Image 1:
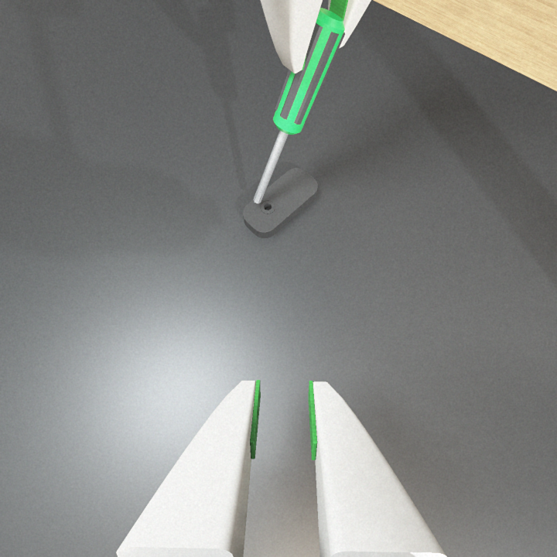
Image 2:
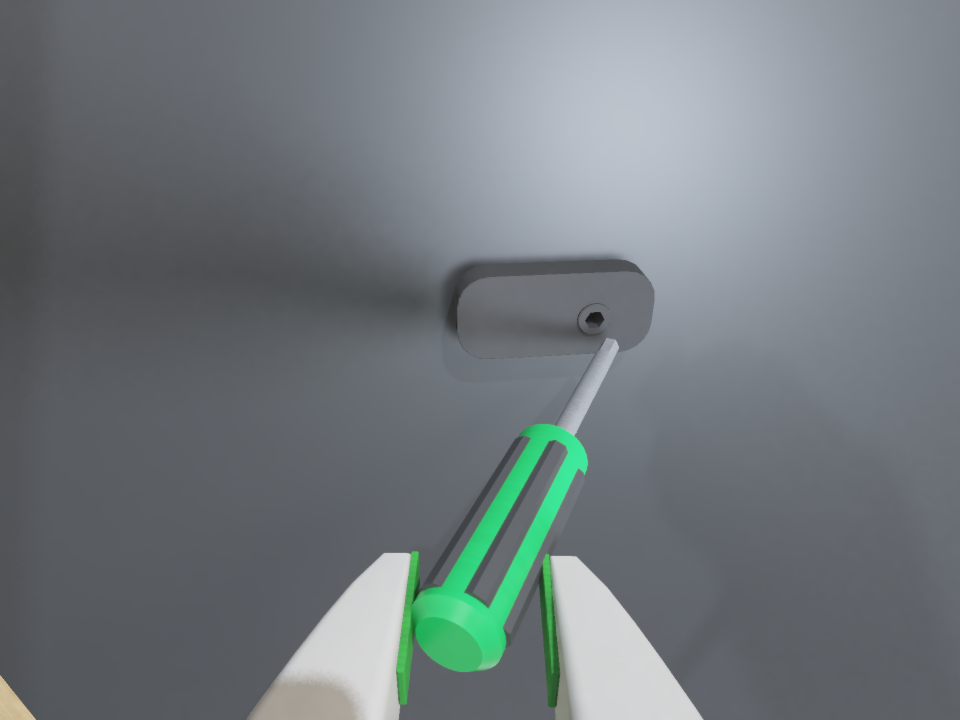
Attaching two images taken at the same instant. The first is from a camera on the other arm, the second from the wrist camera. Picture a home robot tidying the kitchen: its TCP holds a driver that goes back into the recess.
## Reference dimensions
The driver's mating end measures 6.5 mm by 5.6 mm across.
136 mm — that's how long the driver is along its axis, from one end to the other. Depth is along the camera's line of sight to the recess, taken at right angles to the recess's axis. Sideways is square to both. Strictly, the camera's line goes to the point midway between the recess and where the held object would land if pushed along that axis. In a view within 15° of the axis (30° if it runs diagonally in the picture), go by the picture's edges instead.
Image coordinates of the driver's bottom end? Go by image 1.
(256, 201)

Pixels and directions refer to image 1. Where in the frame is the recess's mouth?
(267, 206)

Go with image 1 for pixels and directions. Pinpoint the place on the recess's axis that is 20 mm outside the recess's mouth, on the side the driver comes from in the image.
(266, 193)

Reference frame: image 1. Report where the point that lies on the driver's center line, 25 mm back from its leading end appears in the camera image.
(266, 176)

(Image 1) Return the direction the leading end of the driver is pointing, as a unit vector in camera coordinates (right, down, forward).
[-0.36, 0.61, 0.71]

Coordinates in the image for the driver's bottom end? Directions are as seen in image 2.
(610, 345)

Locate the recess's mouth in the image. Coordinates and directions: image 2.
(594, 320)

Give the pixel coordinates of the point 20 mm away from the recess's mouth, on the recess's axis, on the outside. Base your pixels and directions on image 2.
(610, 347)

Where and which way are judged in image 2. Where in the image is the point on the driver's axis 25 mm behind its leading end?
(592, 378)

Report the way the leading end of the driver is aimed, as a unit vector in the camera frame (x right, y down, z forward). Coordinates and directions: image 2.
[0.39, -0.46, 0.80]

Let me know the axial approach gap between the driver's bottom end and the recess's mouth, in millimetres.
5.5 mm

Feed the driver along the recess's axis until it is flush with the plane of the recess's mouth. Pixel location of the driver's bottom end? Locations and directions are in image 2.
(606, 338)

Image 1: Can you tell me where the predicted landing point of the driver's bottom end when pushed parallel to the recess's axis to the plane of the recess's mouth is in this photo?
(257, 204)

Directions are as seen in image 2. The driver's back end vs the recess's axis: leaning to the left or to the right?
left

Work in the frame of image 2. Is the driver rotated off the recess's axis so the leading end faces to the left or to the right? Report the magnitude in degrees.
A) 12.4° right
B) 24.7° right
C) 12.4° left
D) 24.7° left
B

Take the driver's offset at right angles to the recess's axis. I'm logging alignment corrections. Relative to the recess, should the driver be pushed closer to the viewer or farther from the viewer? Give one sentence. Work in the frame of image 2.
It should be pushed closer to the viewer.

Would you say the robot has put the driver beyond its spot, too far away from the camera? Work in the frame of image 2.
Yes

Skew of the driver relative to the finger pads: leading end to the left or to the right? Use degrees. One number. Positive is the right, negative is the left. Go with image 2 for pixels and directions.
22.2

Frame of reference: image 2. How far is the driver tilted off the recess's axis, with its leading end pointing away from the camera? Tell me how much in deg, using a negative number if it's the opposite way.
16.2

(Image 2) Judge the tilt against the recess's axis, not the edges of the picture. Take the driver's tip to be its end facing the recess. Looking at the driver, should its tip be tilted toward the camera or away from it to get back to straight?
toward
